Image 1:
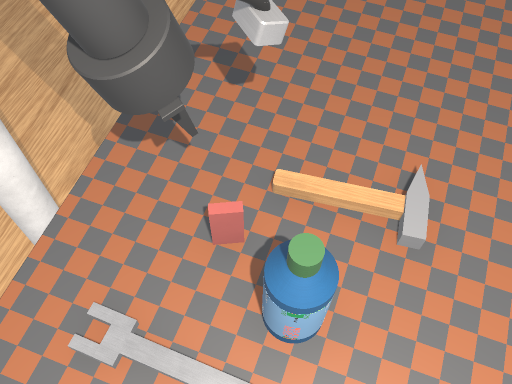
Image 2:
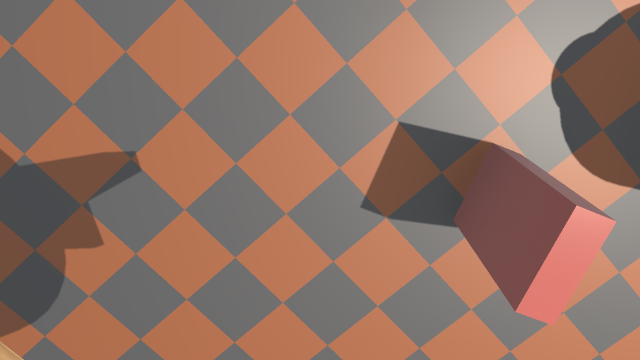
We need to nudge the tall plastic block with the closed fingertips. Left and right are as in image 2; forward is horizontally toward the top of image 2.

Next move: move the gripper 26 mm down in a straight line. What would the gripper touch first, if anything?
Nothing
